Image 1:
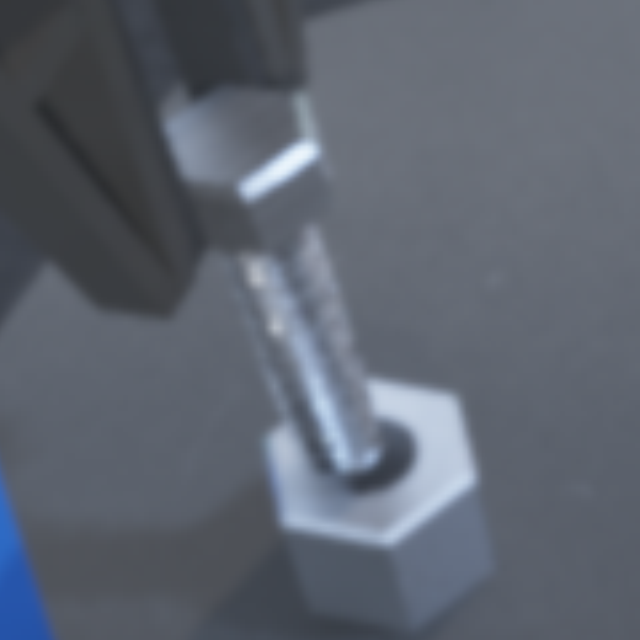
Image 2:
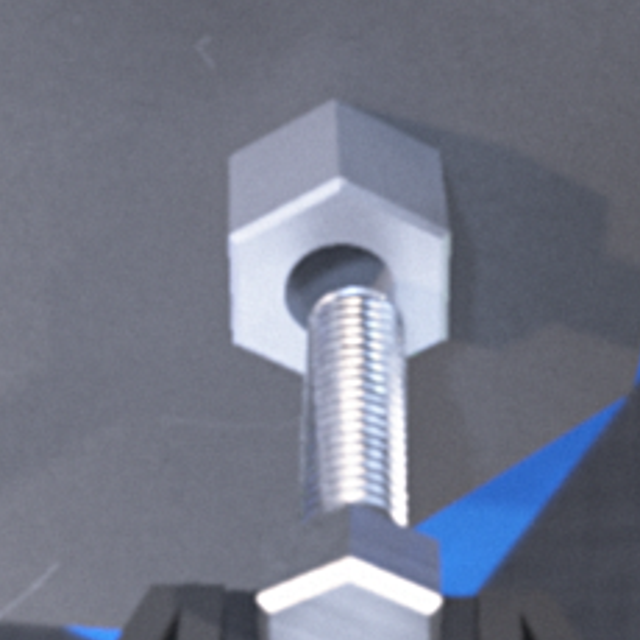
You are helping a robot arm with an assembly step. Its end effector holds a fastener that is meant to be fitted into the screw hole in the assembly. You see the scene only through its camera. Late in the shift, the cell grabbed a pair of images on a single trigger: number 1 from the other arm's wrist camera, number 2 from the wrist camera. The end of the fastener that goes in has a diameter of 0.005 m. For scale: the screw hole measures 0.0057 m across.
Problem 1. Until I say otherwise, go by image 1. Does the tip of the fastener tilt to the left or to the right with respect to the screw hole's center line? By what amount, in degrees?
2° right
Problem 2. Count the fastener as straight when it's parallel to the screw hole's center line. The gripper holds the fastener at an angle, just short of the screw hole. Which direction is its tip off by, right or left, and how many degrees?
Right, 2 degrees
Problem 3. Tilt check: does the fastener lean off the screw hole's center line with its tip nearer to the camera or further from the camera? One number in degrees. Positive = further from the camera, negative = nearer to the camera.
-5
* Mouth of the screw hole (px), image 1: [368, 454]
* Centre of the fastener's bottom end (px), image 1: [340, 446]
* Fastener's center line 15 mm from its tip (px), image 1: [270, 244]
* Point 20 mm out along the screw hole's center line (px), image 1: [296, 200]
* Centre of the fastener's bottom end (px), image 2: [356, 325]
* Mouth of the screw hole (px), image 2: [339, 292]
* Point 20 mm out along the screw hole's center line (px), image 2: [354, 541]
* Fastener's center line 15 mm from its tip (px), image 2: [351, 528]
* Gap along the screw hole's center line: 1.3 mm
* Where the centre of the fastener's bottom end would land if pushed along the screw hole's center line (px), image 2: [355, 311]
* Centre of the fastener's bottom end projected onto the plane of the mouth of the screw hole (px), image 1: [344, 461]
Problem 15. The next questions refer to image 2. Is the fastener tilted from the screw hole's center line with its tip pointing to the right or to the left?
Right
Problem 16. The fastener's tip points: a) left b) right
b
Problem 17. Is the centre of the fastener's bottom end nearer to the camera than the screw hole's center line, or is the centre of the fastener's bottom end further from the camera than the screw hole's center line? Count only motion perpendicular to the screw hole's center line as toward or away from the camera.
Further
